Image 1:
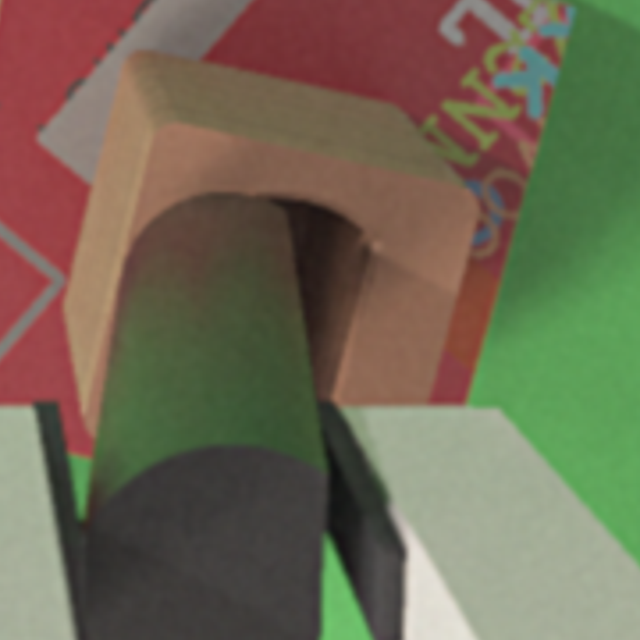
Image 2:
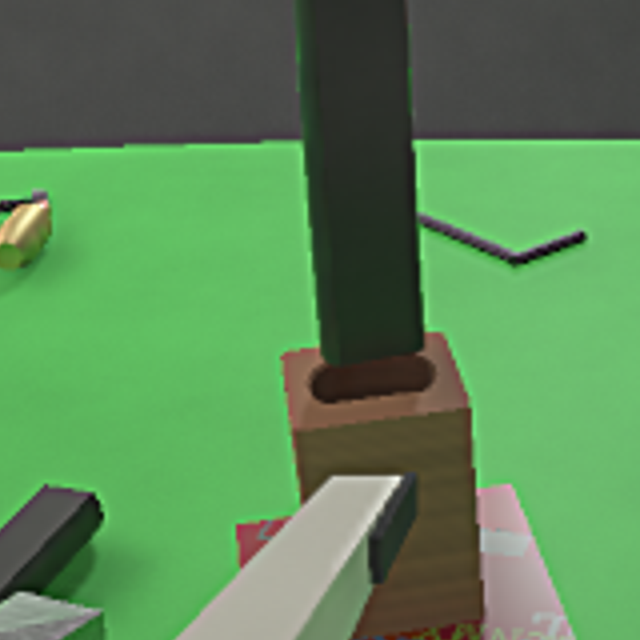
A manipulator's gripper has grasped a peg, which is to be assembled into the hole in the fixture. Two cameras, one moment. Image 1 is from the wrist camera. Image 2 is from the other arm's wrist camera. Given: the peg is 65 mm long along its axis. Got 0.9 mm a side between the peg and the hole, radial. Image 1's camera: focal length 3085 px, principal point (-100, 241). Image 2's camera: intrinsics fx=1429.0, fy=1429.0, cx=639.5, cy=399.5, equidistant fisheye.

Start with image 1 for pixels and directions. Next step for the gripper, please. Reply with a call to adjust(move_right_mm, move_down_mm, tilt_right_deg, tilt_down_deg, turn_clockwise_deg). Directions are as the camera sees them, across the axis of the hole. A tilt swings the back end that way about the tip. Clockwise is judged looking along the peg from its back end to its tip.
adjust(3.6, 1.6, 5, 2, 13)

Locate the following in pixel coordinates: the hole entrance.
(280, 315)

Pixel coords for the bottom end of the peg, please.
(223, 295)

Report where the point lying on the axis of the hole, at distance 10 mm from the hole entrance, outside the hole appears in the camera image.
(299, 355)

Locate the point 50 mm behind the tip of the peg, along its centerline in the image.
(229, 505)

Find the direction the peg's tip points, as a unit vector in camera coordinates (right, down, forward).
[0.10, -0.17, 0.98]

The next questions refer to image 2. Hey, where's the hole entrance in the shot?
(371, 377)

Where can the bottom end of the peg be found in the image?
(373, 349)

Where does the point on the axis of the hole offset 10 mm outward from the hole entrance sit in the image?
(364, 299)

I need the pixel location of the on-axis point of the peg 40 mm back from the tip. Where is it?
(351, 10)

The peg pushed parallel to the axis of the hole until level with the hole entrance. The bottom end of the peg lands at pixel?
(374, 362)

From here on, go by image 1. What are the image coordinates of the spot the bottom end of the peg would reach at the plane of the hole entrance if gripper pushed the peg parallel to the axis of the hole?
(221, 288)

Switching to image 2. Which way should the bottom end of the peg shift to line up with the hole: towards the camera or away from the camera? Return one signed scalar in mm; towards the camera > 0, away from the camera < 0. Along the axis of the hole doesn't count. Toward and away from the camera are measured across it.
+4.0

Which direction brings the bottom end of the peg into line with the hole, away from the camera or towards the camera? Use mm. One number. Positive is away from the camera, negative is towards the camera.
-4.0

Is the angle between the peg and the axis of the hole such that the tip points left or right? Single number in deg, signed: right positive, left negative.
-0.9

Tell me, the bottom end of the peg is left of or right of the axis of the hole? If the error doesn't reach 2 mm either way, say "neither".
neither

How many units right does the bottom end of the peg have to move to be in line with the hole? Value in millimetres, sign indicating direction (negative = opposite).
-0.5
